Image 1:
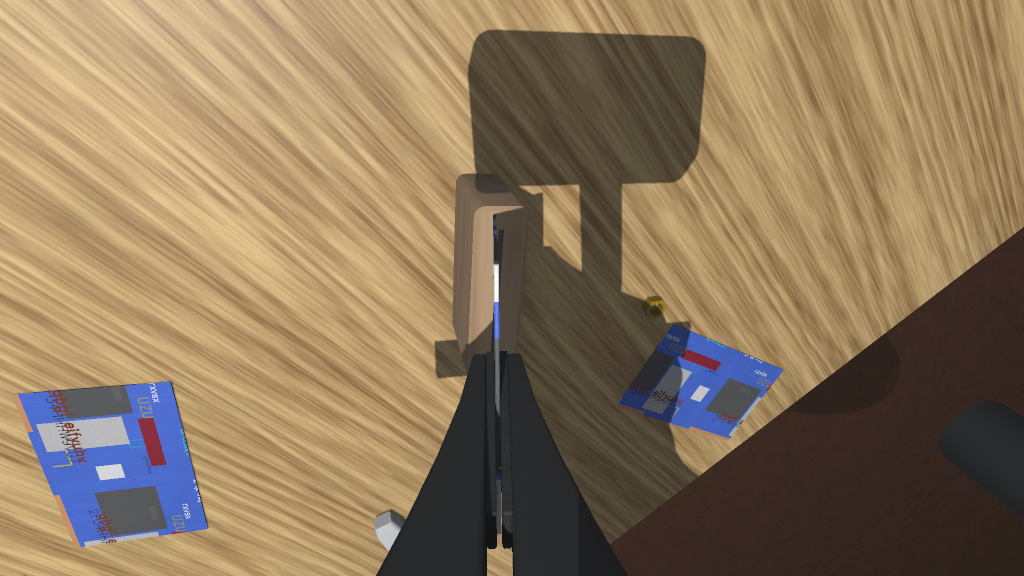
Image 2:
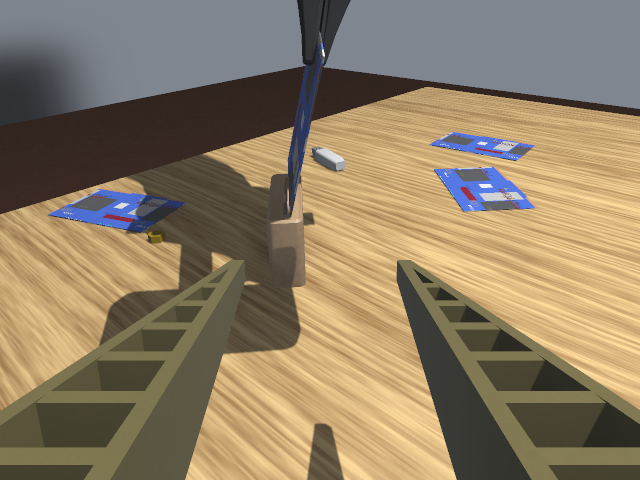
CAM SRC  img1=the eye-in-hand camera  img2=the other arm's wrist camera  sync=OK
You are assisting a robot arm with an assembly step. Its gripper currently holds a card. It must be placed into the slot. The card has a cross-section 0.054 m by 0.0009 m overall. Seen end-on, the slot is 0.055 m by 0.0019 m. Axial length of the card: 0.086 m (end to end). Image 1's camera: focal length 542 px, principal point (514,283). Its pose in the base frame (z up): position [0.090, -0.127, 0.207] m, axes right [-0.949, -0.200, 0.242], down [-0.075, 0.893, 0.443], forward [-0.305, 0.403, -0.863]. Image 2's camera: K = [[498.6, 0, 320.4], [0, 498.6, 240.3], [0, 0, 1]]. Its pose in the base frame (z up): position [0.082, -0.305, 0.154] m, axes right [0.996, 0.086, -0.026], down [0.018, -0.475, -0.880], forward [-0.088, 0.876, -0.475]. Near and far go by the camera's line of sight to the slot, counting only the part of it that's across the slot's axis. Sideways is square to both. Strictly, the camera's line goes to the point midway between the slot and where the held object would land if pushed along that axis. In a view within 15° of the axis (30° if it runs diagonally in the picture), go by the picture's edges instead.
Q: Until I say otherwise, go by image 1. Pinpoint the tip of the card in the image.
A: (495,294)
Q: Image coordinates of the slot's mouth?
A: (496,301)
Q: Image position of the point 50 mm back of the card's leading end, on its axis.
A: (496,343)
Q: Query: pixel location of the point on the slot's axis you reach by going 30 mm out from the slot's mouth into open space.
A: (517,347)
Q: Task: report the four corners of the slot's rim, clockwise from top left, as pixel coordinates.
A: (498,230), (504,230), (494,363), (489,364)
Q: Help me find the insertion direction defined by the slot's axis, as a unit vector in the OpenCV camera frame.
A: [-0.24, -0.44, 0.86]
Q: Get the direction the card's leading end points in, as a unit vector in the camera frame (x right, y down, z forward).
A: [-0.04, -0.23, 0.97]
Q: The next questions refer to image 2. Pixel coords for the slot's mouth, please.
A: (285,194)
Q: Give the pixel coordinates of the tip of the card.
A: (289,186)
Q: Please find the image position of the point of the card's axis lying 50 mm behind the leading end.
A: (305,105)
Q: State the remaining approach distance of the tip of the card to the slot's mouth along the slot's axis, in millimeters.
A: 7 mm
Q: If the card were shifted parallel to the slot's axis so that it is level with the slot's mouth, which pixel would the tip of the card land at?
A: (290,199)
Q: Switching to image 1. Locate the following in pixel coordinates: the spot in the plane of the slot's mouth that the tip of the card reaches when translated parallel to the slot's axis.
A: (490,284)
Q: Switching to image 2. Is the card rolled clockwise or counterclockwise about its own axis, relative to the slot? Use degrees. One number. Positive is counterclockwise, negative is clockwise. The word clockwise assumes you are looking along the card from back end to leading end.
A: 2
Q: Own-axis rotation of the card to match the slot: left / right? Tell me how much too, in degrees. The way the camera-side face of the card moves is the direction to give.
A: left, 2 degrees
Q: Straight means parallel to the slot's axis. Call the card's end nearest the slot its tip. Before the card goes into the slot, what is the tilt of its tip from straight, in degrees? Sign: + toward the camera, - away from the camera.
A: -14°
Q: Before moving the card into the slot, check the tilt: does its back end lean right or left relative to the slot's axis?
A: right
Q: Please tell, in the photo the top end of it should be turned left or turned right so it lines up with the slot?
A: left
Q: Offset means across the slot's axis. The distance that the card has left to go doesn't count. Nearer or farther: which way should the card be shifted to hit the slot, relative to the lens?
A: Farther
